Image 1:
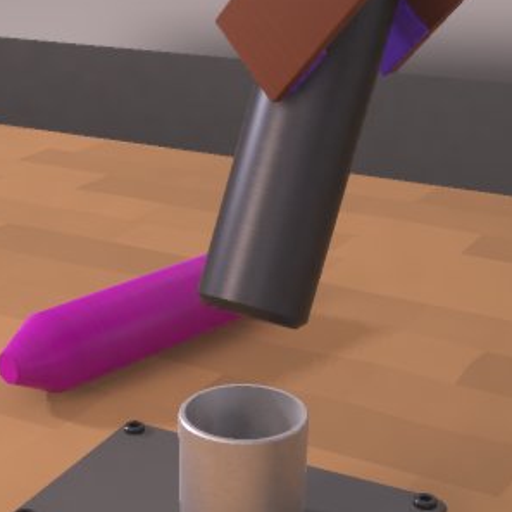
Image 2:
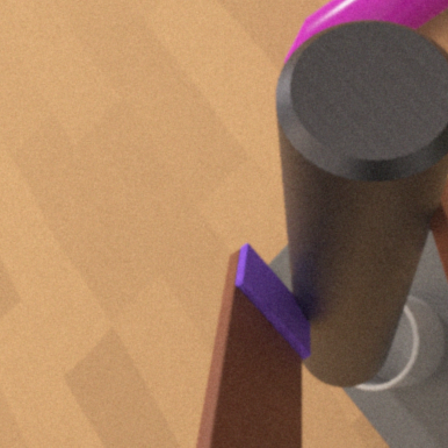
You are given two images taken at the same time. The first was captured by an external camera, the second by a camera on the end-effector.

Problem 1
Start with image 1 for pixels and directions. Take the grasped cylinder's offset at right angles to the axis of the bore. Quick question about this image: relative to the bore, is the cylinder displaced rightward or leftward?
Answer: It's displaced rightward.

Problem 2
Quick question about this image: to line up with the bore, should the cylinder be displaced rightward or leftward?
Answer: It should be displaced leftward.

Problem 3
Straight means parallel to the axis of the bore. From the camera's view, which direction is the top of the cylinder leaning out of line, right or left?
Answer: Right

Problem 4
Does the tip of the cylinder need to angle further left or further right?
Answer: Further right

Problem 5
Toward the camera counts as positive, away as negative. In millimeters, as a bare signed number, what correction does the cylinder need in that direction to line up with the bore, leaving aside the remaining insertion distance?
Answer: -1

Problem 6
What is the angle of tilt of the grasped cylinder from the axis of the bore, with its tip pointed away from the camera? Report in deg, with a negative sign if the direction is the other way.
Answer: -23

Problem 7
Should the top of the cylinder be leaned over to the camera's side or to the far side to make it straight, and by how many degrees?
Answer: To the camera's side, 23 degrees.

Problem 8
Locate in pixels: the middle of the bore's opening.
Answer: [243, 411]

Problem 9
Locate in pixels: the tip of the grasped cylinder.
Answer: [249, 316]

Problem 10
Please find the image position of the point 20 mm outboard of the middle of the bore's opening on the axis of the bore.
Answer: [244, 332]

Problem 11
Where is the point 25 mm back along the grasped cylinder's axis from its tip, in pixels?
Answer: [280, 207]

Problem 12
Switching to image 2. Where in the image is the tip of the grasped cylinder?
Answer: [343, 341]

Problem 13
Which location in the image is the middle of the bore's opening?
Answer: [369, 338]

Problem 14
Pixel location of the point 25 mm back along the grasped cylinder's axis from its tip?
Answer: [346, 314]

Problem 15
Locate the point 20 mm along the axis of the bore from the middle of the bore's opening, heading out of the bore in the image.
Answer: [346, 338]

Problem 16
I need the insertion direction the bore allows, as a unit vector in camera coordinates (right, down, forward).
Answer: [0.42, 0.21, 0.88]

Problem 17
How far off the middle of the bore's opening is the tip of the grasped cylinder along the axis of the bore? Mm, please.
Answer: 24 mm

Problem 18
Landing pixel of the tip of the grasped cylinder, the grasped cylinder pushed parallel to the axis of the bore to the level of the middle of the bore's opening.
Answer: [371, 342]

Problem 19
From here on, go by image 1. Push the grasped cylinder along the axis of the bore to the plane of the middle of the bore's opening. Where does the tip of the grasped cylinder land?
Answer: [247, 412]

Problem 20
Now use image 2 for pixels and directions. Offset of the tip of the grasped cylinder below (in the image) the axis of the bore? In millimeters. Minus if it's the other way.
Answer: 1

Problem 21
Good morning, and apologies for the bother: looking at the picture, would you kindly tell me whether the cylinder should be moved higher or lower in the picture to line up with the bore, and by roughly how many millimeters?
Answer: Higher, by 1 mm
